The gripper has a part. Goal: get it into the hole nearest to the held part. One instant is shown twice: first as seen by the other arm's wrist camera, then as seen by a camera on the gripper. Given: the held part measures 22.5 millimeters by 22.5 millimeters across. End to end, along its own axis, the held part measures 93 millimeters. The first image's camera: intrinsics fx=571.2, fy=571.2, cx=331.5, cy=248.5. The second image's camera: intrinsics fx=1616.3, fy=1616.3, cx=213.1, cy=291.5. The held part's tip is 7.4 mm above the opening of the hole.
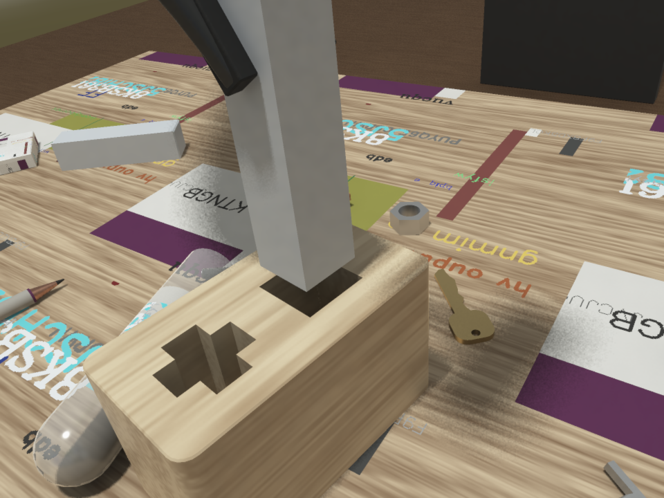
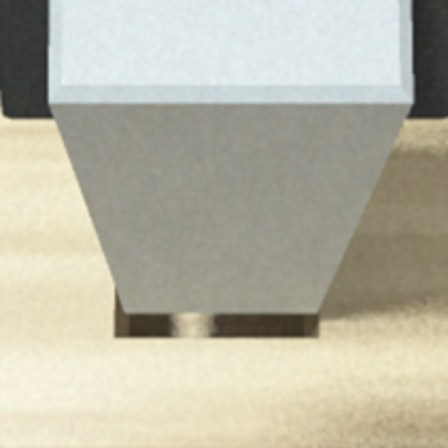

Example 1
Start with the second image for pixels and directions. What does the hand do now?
It's lined up and straight, so push it straight in.
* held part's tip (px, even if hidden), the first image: (307, 263)
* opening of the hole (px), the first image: (310, 282)
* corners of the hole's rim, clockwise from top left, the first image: (259, 286), (311, 251), (362, 277), (310, 317)
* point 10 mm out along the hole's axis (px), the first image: (307, 258)
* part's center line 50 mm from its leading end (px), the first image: (286, 123)
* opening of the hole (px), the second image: (216, 237)
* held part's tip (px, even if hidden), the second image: (220, 220)
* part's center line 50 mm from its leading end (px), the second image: (224, 107)
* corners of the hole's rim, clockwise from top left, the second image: (115, 138), (317, 138), (319, 338), (113, 338)
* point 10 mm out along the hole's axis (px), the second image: (217, 221)
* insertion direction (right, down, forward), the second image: [0.00, 0.15, 0.99]
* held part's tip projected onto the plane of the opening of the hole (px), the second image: (220, 232)
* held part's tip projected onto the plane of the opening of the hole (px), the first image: (310, 280)
